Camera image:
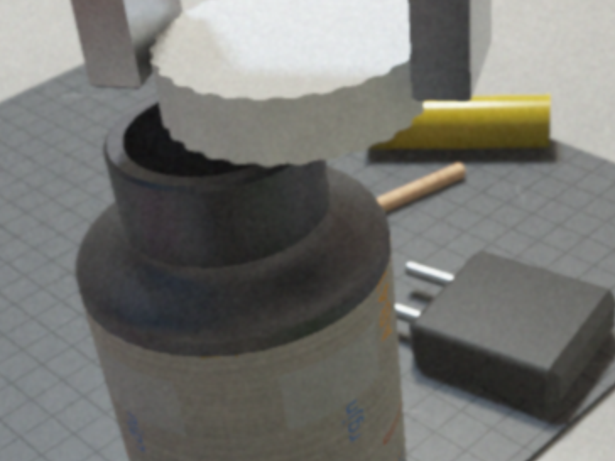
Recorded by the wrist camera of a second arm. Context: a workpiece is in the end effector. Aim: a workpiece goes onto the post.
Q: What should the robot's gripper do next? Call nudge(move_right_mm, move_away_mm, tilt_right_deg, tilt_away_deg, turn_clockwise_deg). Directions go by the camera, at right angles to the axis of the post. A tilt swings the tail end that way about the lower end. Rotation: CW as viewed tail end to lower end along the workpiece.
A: nudge(-16.6, 8.6, -1, -1, 0)
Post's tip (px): (212, 128)
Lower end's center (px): (295, 97)
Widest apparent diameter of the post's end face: 212 px
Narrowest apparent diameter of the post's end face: 103 px
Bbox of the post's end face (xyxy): [106, 78, 316, 186]
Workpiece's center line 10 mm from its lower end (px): (289, 46)
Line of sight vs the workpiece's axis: 64 deg
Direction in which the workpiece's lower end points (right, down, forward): [0.08, 0.78, 0.62]
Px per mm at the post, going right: 5.1
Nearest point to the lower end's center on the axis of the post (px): (204, 88)
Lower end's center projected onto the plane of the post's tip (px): (300, 138)
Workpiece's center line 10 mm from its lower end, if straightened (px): (289, 47)
